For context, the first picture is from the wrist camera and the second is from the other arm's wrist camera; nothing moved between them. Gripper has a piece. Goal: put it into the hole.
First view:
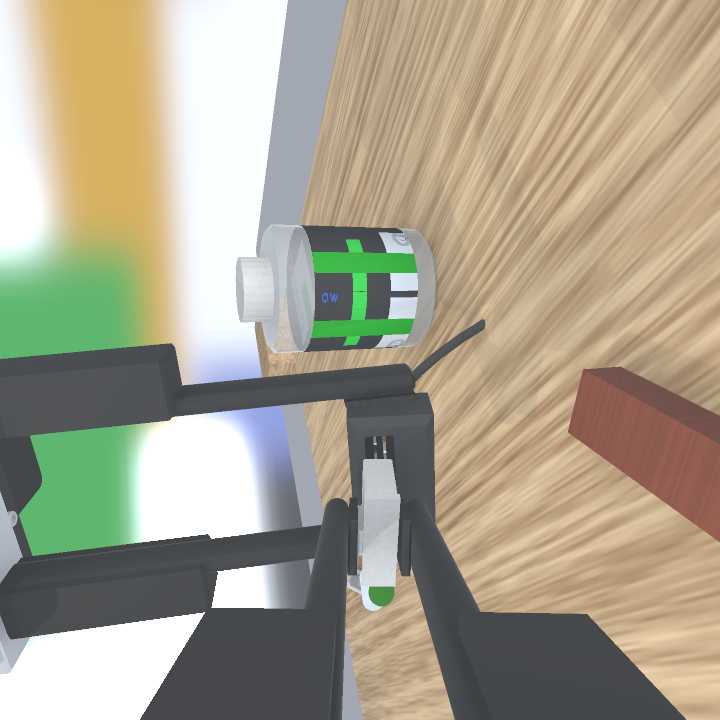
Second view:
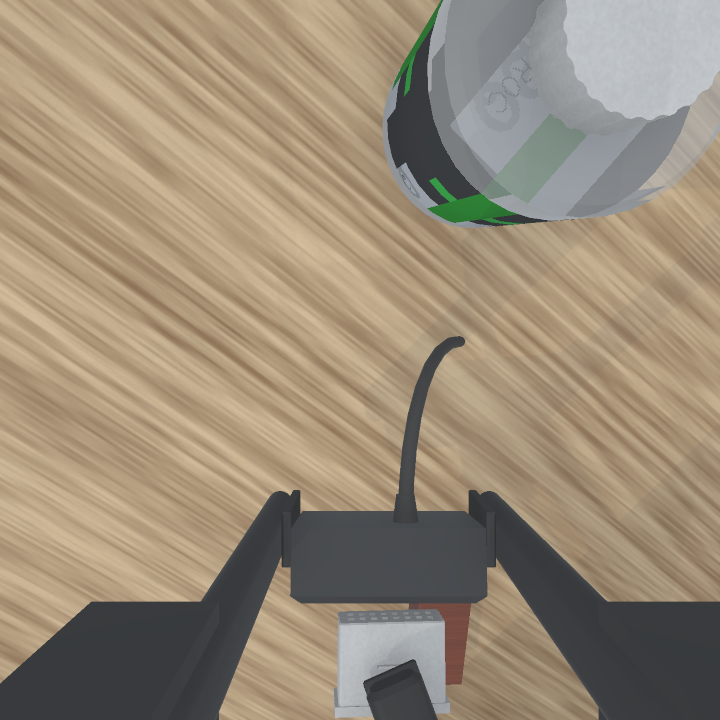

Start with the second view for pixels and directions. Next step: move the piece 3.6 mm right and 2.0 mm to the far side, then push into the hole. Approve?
No. Roll the piece 5° counterclockwise, as seen from its tail end. Then make that move, and slide it straight in.

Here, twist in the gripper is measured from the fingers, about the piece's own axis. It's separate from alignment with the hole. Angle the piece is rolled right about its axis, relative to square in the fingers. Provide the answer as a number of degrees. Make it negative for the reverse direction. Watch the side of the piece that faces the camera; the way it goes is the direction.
0

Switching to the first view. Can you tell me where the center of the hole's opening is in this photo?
(381, 475)

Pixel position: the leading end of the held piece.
(376, 496)

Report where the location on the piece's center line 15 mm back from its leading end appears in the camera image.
(379, 533)

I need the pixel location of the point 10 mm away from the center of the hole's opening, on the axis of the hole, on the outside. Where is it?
(383, 497)

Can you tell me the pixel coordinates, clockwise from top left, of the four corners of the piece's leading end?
(363, 458), (392, 458), (388, 532), (360, 532)

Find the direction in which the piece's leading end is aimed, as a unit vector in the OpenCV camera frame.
[-0.02, -0.35, 0.94]

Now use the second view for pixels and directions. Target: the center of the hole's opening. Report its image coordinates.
(406, 594)

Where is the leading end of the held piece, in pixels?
(390, 615)

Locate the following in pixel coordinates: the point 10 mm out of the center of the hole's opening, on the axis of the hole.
(406, 641)

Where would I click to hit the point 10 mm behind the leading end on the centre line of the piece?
(390, 663)

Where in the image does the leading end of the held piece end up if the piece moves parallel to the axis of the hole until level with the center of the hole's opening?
(390, 596)

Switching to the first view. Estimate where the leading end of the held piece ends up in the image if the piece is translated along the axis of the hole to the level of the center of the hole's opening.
(375, 487)
